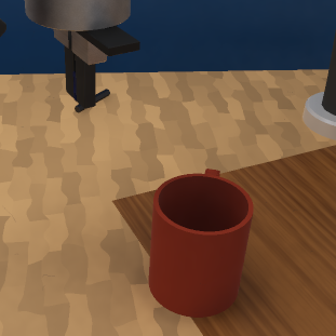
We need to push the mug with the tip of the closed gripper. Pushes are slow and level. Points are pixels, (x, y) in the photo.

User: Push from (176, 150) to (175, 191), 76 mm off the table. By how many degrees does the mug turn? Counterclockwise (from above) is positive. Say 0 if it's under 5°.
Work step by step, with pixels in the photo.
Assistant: In the photo, it goes mostly down.
The center of mass is at (198, 245). Projected to the push's height, it's at (203, 203).
The push's line passes left of the center of mass.
Pushing down, left of the center of mass, turns it counterclockwise.
Answer: 23
